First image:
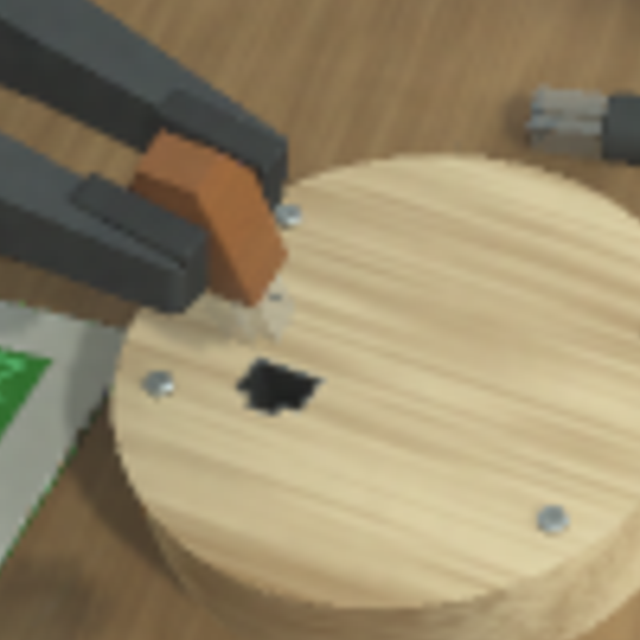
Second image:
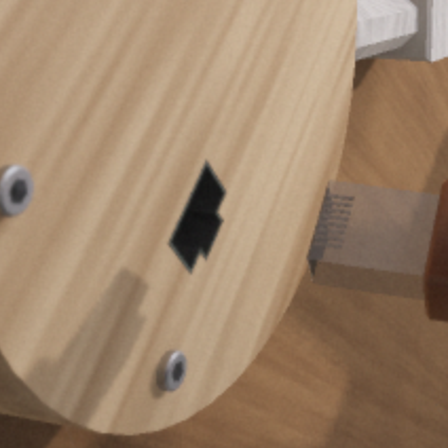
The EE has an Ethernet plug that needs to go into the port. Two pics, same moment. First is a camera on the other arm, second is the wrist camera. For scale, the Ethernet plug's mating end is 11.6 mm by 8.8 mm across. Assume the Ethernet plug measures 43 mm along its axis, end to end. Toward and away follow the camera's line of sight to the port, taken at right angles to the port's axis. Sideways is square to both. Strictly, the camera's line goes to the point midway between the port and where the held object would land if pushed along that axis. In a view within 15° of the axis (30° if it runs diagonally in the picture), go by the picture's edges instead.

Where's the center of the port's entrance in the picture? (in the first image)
(278, 384)

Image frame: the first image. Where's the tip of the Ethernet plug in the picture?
(254, 315)

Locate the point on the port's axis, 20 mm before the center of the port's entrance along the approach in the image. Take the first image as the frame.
(251, 306)

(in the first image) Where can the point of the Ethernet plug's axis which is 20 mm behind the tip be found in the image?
(221, 248)

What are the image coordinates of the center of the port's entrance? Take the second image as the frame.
(198, 216)

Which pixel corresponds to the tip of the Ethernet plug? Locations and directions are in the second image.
(320, 231)

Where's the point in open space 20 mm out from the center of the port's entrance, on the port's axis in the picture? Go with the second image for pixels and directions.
(336, 233)

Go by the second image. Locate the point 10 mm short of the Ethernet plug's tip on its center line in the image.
(396, 242)

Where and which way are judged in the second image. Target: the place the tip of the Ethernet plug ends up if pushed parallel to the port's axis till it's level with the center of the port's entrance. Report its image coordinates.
(198, 216)

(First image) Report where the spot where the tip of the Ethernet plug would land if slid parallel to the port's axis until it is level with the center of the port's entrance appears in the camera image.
(278, 384)

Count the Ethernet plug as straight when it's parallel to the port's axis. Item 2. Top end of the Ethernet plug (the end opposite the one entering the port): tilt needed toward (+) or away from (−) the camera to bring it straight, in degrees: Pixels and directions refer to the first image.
-10°

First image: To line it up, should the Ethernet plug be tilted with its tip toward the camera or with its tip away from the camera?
Tilt it 10° with its tip toward the camera.
